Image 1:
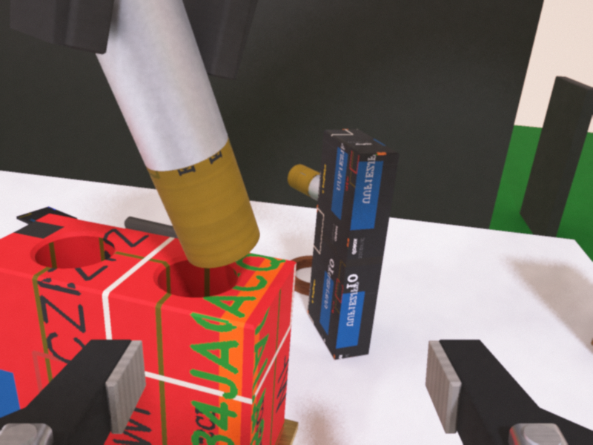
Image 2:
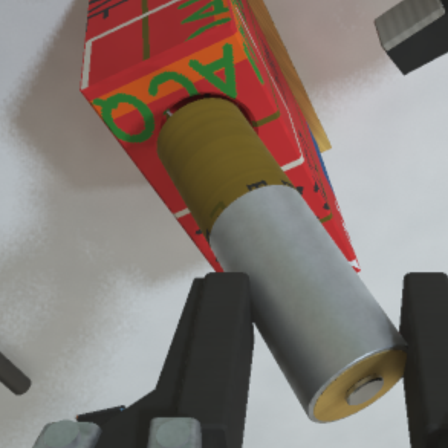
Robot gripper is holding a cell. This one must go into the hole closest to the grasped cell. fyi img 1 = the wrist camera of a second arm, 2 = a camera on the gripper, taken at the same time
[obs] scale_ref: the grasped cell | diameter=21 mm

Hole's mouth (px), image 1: (198, 274)
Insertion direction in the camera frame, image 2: [-0.20, -0.65, 0.73]
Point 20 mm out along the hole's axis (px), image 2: (214, 186)

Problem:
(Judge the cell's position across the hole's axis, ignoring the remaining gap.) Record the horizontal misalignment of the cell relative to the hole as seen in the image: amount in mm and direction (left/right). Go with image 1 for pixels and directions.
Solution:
7.1 mm right
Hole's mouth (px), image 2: (207, 137)
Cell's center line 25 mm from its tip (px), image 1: (192, 164)
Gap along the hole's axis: 1.22 cm

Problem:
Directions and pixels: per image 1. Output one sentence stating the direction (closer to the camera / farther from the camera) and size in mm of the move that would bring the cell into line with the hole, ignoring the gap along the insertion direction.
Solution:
Move it 5.2 mm farther from the camera.
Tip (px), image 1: (223, 244)

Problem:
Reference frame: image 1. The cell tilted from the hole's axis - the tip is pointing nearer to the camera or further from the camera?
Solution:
Further

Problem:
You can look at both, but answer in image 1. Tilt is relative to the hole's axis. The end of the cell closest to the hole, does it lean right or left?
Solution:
It leans right.
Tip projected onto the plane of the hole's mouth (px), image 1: (223, 282)
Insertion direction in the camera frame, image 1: [-0.07, 0.91, 0.40]
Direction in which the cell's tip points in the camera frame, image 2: [-0.49, -0.68, 0.54]
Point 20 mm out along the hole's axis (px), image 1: (197, 210)
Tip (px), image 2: (200, 136)
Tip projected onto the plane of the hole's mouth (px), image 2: (197, 107)
